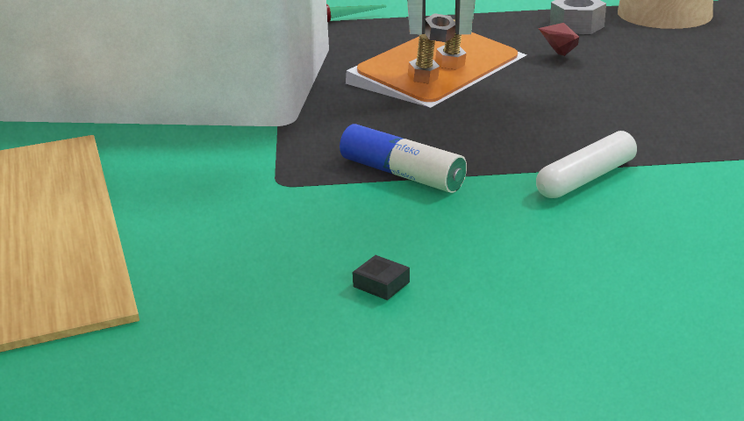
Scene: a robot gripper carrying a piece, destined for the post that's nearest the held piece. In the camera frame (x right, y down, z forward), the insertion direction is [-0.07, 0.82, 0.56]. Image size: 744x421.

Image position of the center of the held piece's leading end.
(438, 34)
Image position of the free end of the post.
(427, 35)
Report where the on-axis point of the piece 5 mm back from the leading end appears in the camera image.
(439, 26)
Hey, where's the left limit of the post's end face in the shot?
(419, 34)
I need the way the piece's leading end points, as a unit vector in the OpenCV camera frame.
[-0.08, 0.74, 0.67]
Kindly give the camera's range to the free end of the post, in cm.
56.1 cm
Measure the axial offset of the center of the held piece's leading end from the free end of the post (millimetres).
1 mm
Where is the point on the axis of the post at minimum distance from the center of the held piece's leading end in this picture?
(427, 33)
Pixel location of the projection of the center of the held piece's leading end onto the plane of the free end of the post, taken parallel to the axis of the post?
(438, 36)
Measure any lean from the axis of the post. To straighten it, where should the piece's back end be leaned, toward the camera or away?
It should be leaned away from the camera.
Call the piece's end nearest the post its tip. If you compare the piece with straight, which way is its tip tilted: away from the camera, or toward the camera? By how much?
Away from the camera, 8 degrees
